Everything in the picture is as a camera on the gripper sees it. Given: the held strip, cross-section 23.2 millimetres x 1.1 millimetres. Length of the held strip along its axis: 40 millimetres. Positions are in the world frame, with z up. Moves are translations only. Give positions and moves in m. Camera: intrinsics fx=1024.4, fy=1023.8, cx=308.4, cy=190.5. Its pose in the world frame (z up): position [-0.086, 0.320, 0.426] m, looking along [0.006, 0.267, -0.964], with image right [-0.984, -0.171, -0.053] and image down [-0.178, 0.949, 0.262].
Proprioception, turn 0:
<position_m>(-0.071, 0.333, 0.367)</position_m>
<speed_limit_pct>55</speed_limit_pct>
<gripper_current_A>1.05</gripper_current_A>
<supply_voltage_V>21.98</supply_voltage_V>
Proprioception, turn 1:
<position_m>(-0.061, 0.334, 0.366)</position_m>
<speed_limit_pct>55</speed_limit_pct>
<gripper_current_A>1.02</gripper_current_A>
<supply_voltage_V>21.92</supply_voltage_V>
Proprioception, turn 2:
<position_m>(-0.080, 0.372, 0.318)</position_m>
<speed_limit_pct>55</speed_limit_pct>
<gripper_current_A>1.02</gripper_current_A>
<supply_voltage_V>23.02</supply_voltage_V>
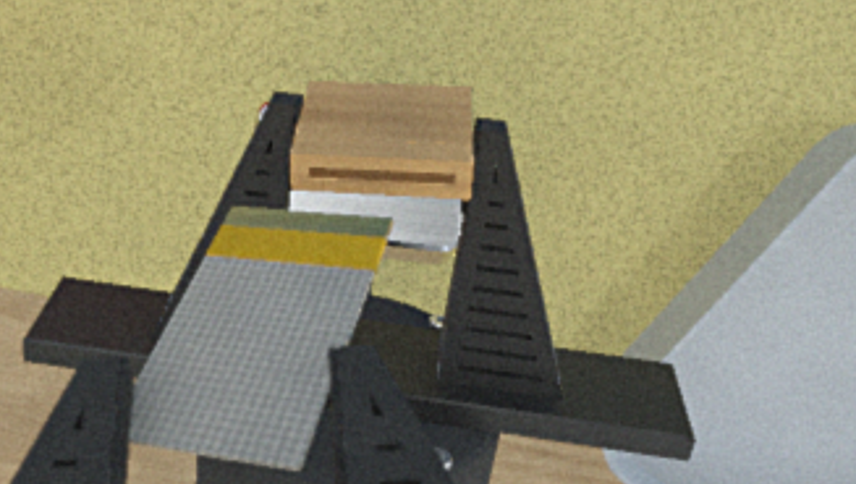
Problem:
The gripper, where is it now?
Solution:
(-0.080, 0.372, 0.318)

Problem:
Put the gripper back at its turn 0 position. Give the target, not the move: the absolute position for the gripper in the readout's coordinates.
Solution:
(-0.071, 0.333, 0.367)

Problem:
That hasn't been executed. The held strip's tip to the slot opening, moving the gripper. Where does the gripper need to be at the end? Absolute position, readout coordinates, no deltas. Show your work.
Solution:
Now at (-0.080, 0.372, 0.318)
Move by (-0.010, 0.000, -0.028)
x: -0.080 - 0.010 = -0.090
y: 0.372 + 0.000 = 0.372
z: 0.318 - 0.028 = 0.290
Answer: (-0.090, 0.372, 0.290)
